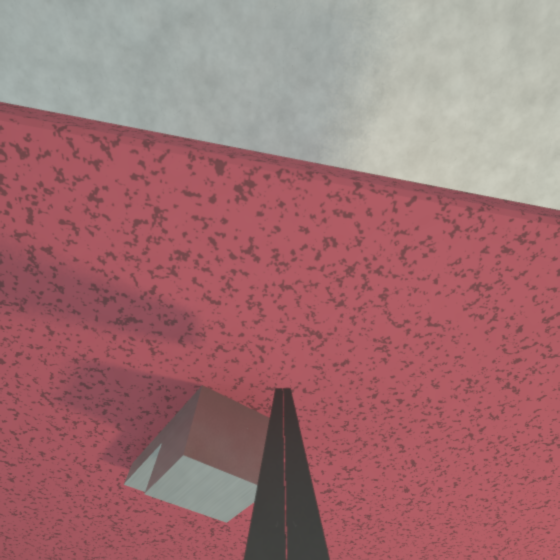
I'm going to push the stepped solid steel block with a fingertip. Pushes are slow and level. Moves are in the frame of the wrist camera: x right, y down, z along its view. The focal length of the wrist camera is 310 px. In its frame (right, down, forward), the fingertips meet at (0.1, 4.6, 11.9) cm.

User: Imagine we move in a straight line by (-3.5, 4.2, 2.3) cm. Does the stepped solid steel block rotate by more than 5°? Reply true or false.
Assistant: false

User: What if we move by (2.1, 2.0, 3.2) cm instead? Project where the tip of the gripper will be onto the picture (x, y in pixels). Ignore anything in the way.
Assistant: (326, 417)

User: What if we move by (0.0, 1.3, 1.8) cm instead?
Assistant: (282, 414)

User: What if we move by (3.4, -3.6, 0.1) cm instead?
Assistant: (370, 307)

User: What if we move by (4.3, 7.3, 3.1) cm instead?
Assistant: (371, 528)

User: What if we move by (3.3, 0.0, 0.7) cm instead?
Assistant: (365, 393)
